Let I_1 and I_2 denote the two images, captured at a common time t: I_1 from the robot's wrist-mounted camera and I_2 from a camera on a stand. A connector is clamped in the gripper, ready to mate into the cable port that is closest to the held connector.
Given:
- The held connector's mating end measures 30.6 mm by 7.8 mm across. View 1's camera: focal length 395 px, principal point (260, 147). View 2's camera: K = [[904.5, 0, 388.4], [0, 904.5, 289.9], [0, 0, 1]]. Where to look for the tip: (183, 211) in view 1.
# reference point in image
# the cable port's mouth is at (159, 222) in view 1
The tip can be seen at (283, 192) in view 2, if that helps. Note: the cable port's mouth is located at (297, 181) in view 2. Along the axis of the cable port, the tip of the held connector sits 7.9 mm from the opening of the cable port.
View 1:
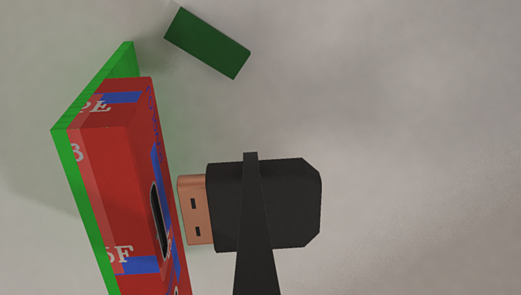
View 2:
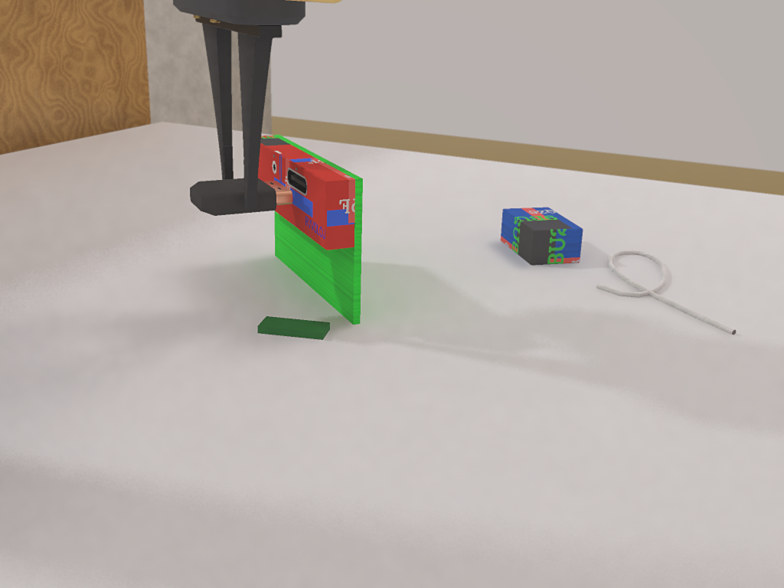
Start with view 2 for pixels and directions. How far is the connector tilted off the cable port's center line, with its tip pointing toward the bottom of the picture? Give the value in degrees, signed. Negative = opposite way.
0
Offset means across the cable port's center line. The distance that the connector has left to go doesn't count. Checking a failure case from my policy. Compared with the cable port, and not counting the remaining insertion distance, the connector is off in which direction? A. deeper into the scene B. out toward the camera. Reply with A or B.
A
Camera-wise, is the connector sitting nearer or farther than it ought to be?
farther
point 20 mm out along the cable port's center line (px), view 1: (215, 219)
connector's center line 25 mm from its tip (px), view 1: (250, 207)
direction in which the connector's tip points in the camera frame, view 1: [-1.00, 0.06, -0.02]
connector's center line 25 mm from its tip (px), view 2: (241, 195)
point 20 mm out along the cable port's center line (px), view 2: (263, 183)
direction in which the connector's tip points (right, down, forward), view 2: [0.90, -0.12, 0.42]
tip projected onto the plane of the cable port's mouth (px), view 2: (296, 191)
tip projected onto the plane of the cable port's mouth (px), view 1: (162, 212)
